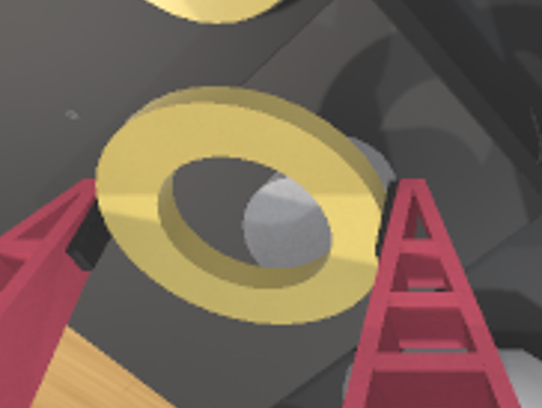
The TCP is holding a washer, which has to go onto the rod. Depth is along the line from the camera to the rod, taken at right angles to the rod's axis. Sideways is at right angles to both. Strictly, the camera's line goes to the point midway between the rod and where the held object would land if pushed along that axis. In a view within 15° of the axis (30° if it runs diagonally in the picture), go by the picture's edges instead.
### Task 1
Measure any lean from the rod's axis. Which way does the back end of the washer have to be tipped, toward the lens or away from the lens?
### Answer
Toward the lens
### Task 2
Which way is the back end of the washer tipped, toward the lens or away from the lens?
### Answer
Away from the lens
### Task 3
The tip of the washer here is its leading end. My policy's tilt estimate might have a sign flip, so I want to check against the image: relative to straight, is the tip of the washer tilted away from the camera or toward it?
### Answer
The tip is tilted toward the camera.
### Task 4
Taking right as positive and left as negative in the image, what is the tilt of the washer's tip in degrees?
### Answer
-8°
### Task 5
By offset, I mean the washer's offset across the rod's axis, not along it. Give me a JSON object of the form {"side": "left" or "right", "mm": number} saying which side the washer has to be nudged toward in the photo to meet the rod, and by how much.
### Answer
{"side": "right", "mm": 9.5}
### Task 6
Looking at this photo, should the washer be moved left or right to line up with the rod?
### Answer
It should be moved right.
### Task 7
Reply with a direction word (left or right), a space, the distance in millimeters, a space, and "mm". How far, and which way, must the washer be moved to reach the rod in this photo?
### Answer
right 9.5 mm
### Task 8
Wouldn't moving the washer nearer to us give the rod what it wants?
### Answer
No
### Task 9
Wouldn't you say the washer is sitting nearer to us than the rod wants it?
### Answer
Yes
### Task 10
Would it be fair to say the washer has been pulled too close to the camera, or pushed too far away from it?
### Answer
pulled
